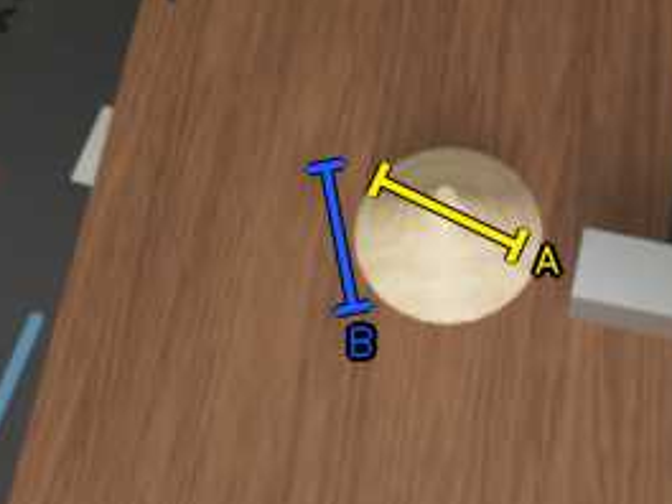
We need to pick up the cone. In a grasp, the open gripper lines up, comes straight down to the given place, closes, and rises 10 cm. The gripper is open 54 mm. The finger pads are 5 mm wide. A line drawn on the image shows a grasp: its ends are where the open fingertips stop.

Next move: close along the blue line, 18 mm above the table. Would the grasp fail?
Yes
